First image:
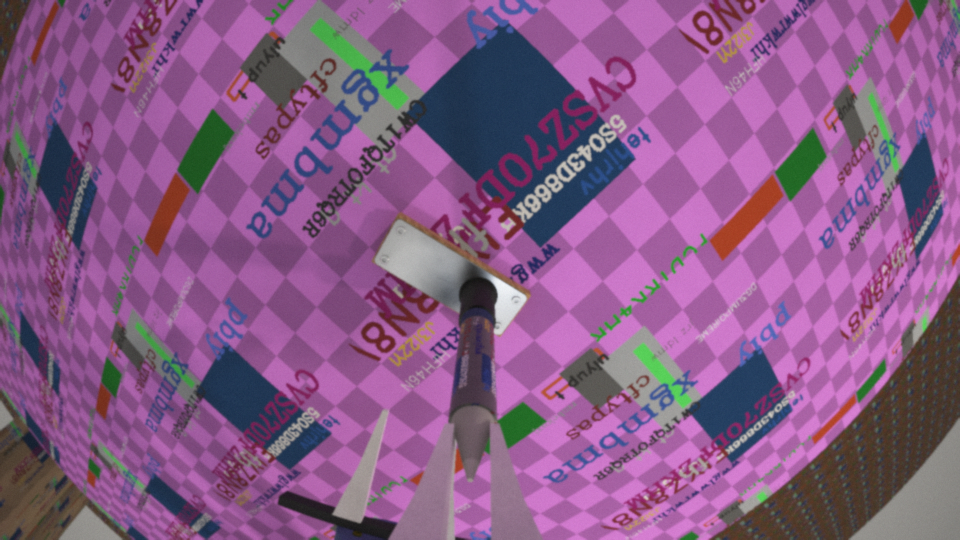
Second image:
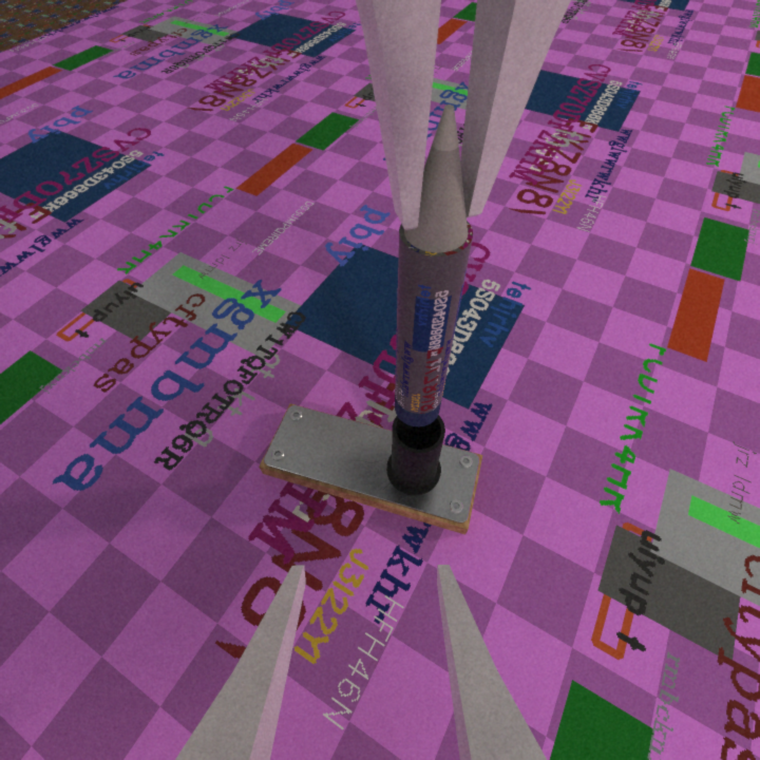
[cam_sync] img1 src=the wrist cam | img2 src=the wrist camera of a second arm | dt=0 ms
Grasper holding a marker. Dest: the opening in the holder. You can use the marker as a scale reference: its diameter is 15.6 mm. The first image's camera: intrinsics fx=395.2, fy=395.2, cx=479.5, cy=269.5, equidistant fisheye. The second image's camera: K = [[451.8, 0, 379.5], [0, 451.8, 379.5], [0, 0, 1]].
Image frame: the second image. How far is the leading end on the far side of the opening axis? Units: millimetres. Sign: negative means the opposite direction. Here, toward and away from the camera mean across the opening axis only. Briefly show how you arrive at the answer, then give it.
The second image: leading end at (417, 408), opening at (418, 428)
The first image: leading end at (477, 321), opening at (477, 322)
Let g be the gap along the axis, d the offset away from the second image's camera, and s the offset to the right in the second image
s ≈ -1.4 mm
In the second image it looks 7.0 mm out along the axis: 0.47 g + 0.88 d + 0.01 s = 7.0
In the first image it looks -0.2 mm out along the axis: 0.44 g - 0.84 d + 0.33 s = -0.2
Solving: g = 7.8 mm, d = 3.8 mm
Answer: 3.8
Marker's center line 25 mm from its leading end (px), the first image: (476, 347)
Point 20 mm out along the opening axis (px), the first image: (476, 341)
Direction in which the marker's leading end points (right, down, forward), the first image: [0.01, -0.31, 0.95]
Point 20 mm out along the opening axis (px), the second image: (422, 399)
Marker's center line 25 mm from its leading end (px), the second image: (421, 365)
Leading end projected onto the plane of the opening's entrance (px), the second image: (415, 419)
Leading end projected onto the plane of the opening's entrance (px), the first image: (477, 315)
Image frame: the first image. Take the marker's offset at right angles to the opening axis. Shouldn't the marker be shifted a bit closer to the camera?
No
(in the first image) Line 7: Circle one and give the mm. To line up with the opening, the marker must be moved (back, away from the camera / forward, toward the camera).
Back, away from the camera, 4.0 mm
